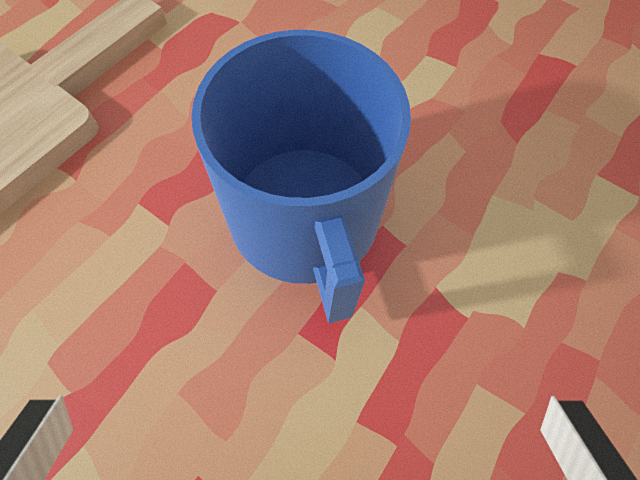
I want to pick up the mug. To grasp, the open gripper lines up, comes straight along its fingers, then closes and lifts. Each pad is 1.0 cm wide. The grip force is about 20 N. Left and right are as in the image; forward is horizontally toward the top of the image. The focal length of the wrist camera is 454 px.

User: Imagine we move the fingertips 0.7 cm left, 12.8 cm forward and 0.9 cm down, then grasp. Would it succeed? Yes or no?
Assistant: No
